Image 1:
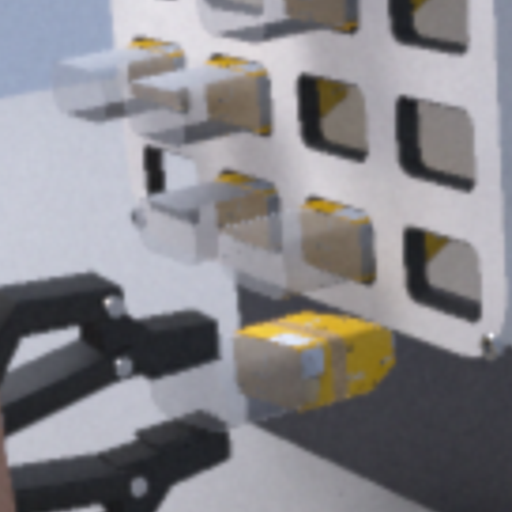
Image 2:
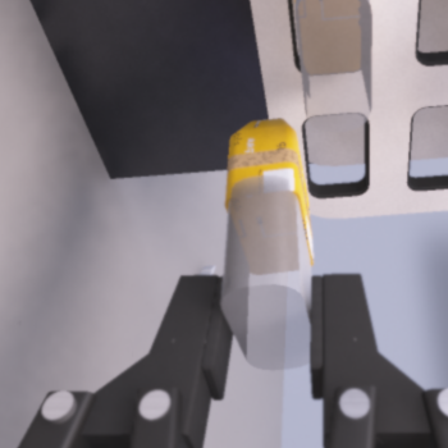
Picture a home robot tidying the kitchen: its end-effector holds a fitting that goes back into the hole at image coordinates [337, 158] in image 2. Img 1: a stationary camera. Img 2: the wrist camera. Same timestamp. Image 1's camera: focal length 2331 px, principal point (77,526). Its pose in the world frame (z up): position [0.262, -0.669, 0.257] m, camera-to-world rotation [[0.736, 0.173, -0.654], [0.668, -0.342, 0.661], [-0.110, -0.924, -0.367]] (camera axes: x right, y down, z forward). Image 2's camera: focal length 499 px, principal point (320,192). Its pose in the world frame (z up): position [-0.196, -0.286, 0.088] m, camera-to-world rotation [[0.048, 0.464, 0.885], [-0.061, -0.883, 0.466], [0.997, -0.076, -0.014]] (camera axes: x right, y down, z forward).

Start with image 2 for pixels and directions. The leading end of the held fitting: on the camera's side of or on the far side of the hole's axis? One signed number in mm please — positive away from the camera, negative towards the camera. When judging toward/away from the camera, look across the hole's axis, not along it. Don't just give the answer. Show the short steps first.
Image 2: tip at (271,145), hole at (337,158)
Image 1: tip at (371,341), hole at (441,273)
Let g be the gap along the axis, d the offset away from image 2's camera, and s the offset to the right in image 2
s ≈ -19.1 mm
In image 2 it looks -5.6 mm out along the axis: 0.61 g + 0.79 d + 0.08 s = -5.6
In image 1 it looks 21.3 mm out along the axis: 0.84 g - 0.5 d - 0.21 s = 21.3
Solving: g = 12.0 mm, d = -14.4 mm
=> -14.4
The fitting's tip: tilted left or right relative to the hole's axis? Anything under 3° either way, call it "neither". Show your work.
Tip at (271,145)
50 mm back along its center line: (272,302)
If it were straight, that would be at (263,291)
The difference has a component of 7.2 px right
At about 4.89 px/mm, that's 7.2 / 4.89 = 1.5 mm
Its back end leans asin(1.5 / 50) = 2° that way, so its tip points left
=> neither
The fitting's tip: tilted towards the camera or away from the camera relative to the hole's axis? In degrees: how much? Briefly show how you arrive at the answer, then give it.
If it were straight, the fitting would be seen about 36° from end-on
It's seen about 41° from end-on
Its back end leans 41 - 36 = 5° away from the camera, so its tip points towards the camera
=> 5° towards
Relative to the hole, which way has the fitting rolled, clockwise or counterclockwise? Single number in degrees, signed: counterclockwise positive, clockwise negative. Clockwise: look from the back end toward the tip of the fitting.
3
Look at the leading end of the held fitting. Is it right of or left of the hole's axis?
Left
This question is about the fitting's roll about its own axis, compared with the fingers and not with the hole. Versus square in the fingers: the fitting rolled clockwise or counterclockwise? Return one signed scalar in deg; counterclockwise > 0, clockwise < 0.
5
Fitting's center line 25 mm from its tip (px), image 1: (292,364)
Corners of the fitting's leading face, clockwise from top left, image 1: (347,316), (392,327), (394,367), (350,355)
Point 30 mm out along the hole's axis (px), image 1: (339,300)
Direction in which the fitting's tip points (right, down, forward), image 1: [0.85, -0.26, 0.46]
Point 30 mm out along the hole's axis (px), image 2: (344,226)
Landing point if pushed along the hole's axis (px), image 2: (273,121)
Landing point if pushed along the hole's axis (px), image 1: (409,331)
